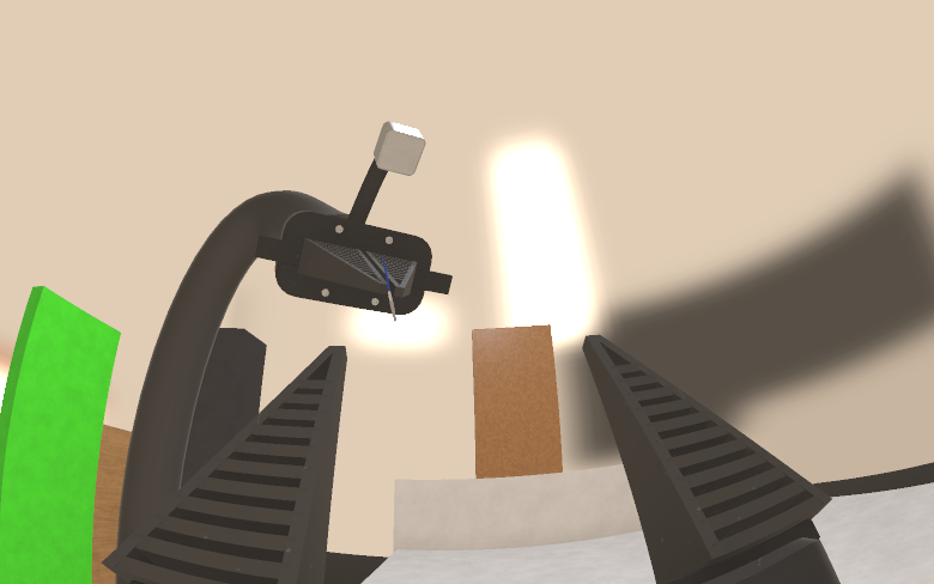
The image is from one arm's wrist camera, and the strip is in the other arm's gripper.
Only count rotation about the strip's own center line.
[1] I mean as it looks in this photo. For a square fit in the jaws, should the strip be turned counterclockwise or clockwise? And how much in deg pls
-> clockwise, 30°
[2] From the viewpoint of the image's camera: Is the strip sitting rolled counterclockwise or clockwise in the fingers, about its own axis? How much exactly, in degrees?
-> counterclockwise, 30°
